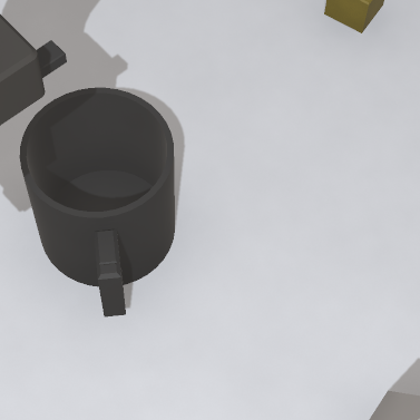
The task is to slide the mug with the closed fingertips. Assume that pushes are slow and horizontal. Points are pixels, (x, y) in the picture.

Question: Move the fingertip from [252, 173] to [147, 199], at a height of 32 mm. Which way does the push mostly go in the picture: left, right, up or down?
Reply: left

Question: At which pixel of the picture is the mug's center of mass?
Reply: [104, 206]

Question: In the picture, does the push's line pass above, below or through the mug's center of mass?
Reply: Through it

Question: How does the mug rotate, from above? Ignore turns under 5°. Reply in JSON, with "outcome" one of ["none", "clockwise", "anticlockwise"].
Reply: {"outcome": "none"}
